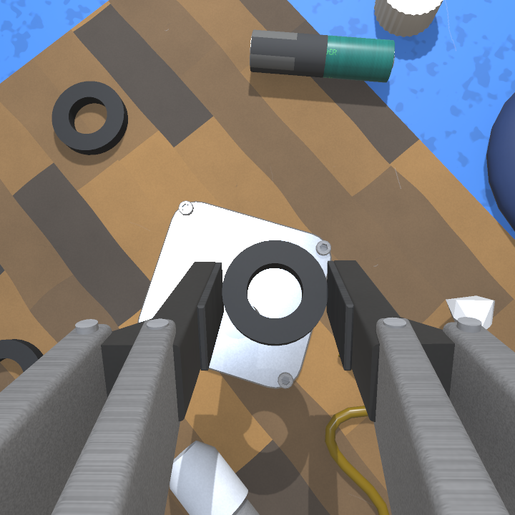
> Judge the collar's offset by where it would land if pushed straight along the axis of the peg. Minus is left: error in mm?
13.4 mm
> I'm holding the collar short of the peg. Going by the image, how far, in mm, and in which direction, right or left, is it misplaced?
13.4 mm, right
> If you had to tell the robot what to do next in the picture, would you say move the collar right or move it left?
I'd say move it left.
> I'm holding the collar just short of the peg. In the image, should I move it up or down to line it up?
down
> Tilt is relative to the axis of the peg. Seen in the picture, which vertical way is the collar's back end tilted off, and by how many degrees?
Up, 8°
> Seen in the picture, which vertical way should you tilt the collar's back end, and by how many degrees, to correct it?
Down, 8°
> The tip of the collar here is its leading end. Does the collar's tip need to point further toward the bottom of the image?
No
